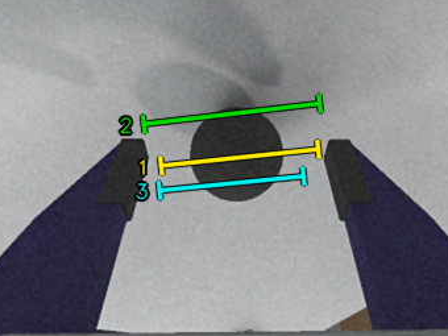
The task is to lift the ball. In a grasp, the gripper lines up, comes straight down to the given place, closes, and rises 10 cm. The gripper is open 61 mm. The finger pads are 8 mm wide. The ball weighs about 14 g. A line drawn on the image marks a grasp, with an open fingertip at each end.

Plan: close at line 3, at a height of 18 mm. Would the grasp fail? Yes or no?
Yes
